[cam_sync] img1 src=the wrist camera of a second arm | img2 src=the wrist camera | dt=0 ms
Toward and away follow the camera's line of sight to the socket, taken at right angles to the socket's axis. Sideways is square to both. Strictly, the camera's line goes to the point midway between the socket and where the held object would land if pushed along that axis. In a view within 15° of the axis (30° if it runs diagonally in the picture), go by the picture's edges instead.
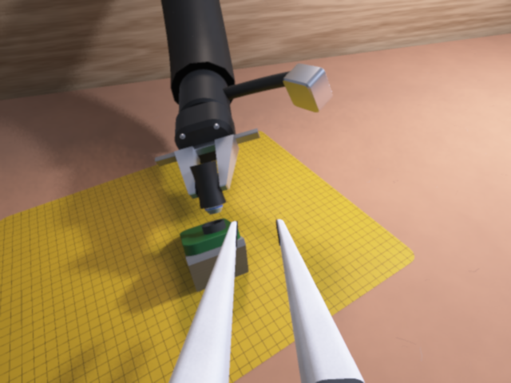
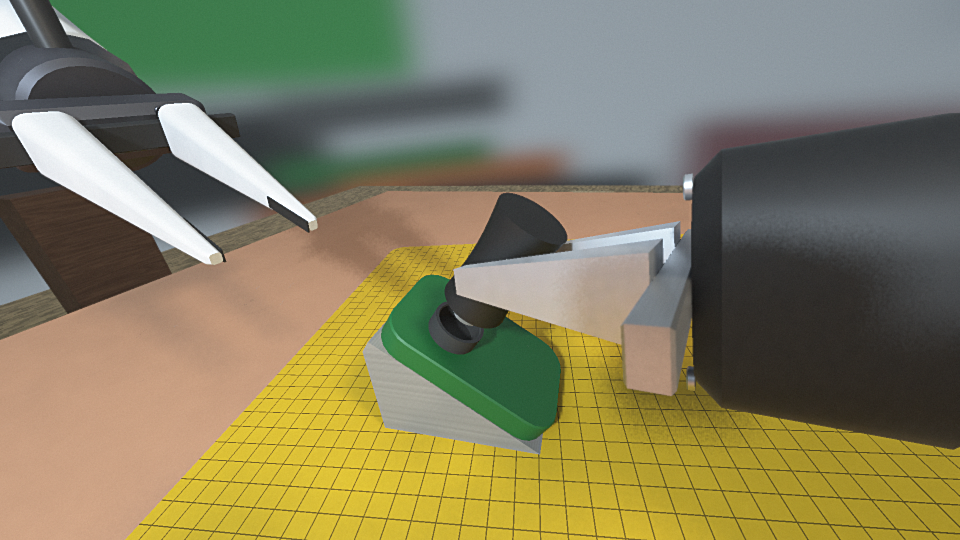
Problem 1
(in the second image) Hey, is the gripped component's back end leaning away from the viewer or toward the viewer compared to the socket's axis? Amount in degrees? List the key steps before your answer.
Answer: If it were straight, the gripped component would be seen about 52° from end-on
It's seen about 50° from end-on
Its back end leans 52 - 50 = 2° toward the viewer, so its tip points away from the viewer
Answer: 2° toward
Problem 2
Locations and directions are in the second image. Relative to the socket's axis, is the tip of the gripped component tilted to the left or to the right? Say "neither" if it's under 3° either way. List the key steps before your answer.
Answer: Tip at x=466, y=314
30 mm back along its center line: x=508, y=253
If it were straight, that would be at x=510, y=252
The difference has a component of 1.3 px to the left
At about 3.16 px/mm, that's 1.3 / 3.16 = 0.4 mm
Its back end leans asin(0.4 / 30) = 1° that way, so its tip points to the right
Answer: neither
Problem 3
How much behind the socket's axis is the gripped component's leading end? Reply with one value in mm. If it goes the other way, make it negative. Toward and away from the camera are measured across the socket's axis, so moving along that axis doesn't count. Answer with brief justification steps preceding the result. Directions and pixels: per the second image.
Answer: The second image: tip at x=466, y=314, socket at x=460, y=321
The first image: tip at x=215, y=212, socket at x=212, y=222
Let g be the gap along the axis, d the offset away from the second image's camera, and s the offset to the right in the second image
s ≈ 0.4 mm
In the second image it looks 3.4 mm out along the axis: 0.78 g + 0.63 d = 3.4
In the first image it looks 4.6 mm across the axis (right is positive): -1.0 d - 0.03 s = 4.6
Solving: g = 8.1 mm, d = -4.6 mm
Answer: -4.6
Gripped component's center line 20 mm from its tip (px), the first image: x=209, y=190
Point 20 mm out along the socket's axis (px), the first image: x=206, y=201
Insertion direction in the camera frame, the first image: [0.27, 0.96, 0.12]
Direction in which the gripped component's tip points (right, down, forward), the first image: [0.22, 0.97, 0.13]
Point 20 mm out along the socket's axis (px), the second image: x=486, y=285
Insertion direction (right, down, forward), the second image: [-0.48, 0.71, 0.51]
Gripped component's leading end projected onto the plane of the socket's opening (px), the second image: x=456, y=328
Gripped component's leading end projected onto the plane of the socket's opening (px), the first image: x=217, y=221
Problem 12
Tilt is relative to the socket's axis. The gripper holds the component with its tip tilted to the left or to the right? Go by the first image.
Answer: The tip is tilted to the left.
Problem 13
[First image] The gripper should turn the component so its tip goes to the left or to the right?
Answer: So the tip goes to the right.
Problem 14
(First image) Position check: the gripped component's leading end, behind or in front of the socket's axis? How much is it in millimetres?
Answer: 0.6 mm behind
